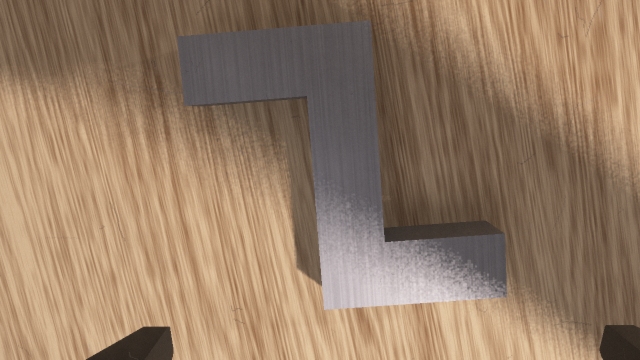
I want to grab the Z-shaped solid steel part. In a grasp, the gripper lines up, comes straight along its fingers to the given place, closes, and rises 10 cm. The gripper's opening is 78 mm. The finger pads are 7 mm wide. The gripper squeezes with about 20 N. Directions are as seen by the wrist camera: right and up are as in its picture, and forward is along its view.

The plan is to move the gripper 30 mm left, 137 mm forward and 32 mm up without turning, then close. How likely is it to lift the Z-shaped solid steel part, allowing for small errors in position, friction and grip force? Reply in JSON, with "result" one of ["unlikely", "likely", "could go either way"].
{"result": "unlikely"}

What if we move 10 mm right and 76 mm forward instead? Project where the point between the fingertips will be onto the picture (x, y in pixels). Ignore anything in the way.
(386, 267)

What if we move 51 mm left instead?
(102, 338)

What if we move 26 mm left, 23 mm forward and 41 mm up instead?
(259, 125)
